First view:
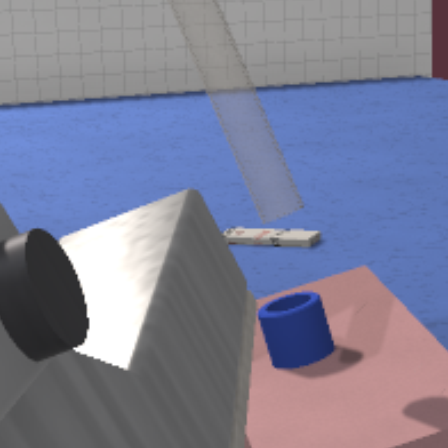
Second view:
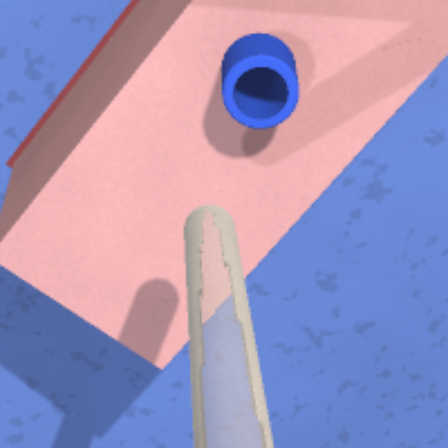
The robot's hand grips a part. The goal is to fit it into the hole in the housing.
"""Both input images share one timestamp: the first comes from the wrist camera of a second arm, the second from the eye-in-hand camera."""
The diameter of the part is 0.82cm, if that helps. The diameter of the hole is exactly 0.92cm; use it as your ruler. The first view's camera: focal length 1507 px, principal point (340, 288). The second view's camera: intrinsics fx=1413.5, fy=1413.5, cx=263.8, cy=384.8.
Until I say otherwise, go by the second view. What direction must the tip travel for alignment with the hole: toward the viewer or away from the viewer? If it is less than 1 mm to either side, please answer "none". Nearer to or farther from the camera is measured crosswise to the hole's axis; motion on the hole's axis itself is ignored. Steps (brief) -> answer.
The second view: tip at (209, 229), hole at (260, 93)
The first view: tip at (283, 215), hole at (288, 303)
Let g be the gap along the axis, d the offset away from the second view's camera, and s the offset to the right in the second view
s ≈ -9.5 mm
In the second view it looks 20.4 mm out along the axis: 0.36 g + 0.93 d + 0.05 s = 20.4
In the first view it looks 15.6 mm out along the axis: 0.96 g - 0.19 d + 0.2 s = 15.6
Solving: g = 21.1 mm, d = 14.3 mm
Final answer: toward

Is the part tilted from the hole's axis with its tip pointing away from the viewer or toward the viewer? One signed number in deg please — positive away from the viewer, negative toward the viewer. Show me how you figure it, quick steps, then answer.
Tip at (209, 229)
50 mm back along its center line: (221, 334)
If it were straight, that would be at (211, 403)
The difference has a component of 64.4 px toward the viewer
At about 6.6 px/mm, that's 64.4 / 6.6 = 9.8 mm
Its back end leans asin(9.8 / 50) = 11° that way, so its tip points away from the viewer
Final answer: 11
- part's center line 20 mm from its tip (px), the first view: (240, 112)
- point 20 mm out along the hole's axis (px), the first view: (260, 207)
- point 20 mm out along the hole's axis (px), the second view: (265, 141)
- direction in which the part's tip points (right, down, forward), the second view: [-0.07, -0.37, 0.93]
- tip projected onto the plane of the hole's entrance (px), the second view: (208, 174)
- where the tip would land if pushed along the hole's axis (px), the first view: (314, 321)
